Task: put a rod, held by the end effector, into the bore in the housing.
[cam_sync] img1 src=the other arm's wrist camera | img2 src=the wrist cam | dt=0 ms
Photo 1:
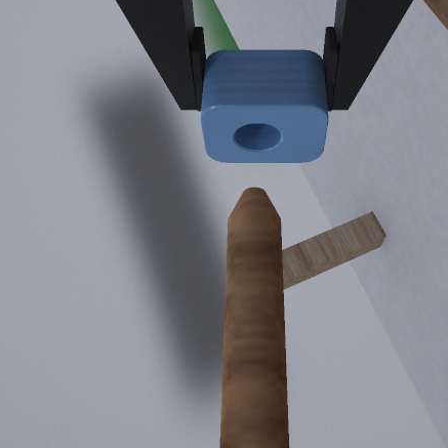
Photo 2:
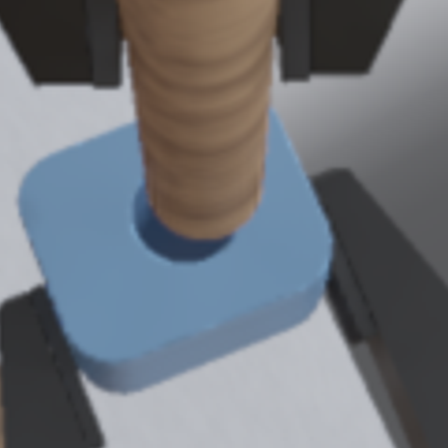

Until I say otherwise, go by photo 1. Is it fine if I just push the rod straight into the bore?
No. Shift the rod 0.7 mm right and 5.1 mm away from the camera. Then push it straight in.
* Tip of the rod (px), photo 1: (254, 193)
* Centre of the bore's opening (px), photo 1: (257, 138)
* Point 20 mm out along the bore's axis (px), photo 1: (257, 205)
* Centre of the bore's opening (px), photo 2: (185, 210)
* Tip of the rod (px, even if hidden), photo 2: (205, 199)
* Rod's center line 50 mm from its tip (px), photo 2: (200, 46)
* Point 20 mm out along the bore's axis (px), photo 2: (181, 158)
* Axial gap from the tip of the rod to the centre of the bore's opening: 19.5 mm
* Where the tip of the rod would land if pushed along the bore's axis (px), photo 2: (206, 247)
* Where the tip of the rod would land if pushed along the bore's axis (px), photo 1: (255, 127)
